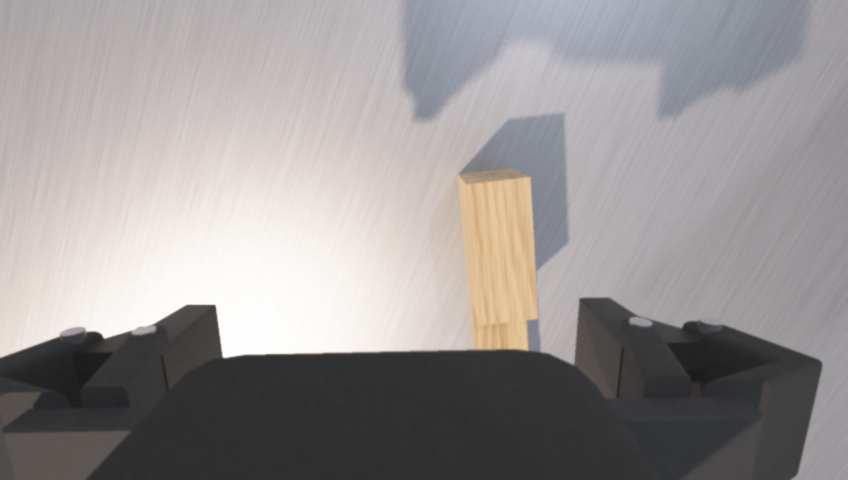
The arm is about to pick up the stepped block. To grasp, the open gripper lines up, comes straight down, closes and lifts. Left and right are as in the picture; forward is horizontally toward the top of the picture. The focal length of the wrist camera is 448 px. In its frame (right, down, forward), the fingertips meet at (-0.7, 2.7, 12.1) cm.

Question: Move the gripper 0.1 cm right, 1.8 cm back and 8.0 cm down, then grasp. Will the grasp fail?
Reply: Yes
